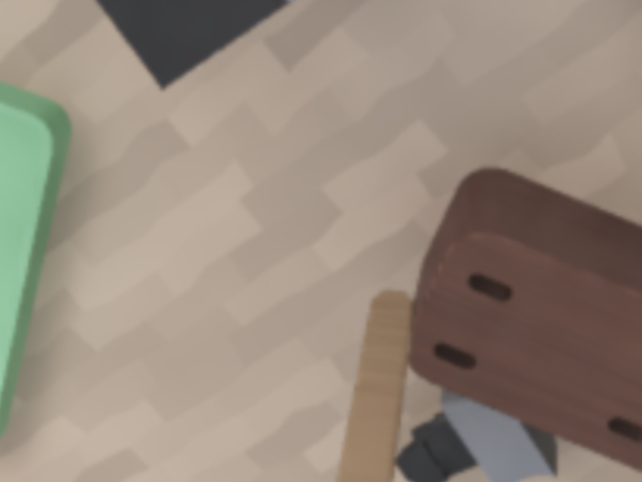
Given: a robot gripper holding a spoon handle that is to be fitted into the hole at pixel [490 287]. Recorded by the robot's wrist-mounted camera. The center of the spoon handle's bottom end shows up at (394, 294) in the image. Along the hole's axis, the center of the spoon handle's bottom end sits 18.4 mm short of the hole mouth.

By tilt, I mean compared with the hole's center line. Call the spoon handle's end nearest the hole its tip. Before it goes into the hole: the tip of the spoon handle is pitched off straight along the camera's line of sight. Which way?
Toward the lens
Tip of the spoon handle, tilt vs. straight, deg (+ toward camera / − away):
3°
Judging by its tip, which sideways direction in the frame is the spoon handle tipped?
Left
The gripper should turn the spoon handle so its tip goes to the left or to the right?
So the tip goes to the right.
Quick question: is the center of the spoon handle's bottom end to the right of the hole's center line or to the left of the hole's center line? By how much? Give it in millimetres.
18.2 mm left
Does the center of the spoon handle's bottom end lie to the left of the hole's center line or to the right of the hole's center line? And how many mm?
18.2 mm left
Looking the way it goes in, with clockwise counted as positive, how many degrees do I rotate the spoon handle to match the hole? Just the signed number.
+18
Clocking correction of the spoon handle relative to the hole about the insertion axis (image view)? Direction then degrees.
CW 18 deg
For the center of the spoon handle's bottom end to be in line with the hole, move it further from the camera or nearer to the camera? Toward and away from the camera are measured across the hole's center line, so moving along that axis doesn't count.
Further
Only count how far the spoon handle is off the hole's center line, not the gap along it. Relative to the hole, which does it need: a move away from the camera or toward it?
away
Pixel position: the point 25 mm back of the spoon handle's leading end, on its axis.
(383, 365)
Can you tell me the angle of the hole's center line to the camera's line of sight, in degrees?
26
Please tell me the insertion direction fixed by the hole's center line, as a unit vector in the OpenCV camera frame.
[0.22, -0.41, 0.89]
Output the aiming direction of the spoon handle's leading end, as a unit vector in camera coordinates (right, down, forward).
[0.18, -0.46, 0.87]
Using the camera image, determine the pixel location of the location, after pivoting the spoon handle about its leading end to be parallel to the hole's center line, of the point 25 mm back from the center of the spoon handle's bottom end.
(377, 357)
